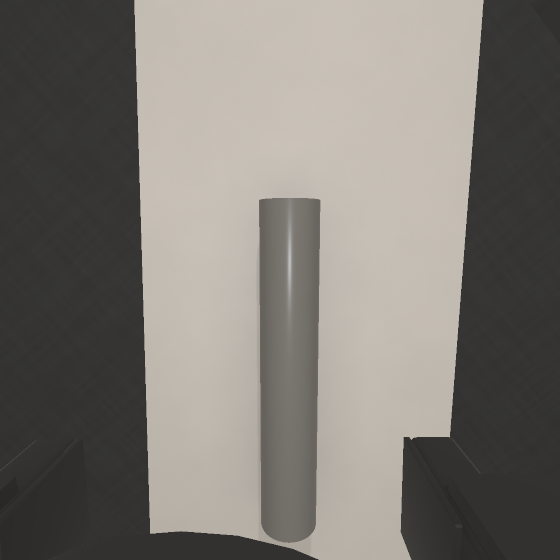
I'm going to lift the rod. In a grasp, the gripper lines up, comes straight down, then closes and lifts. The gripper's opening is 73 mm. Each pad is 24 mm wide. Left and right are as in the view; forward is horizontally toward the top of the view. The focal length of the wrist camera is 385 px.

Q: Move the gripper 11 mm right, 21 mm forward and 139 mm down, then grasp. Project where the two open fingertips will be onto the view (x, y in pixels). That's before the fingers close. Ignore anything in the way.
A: (225, 296) and (350, 295)

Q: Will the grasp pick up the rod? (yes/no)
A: no

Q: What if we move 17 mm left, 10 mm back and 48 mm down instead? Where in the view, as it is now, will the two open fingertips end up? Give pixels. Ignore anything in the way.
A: (108, 423) and (310, 422)

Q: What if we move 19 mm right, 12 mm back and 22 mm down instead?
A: (192, 475) and (443, 474)

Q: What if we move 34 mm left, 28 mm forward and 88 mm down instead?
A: (107, 300) and (269, 298)

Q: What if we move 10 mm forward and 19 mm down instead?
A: (120, 409) and (382, 407)

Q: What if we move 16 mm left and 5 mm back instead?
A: (19, 503) and (330, 502)
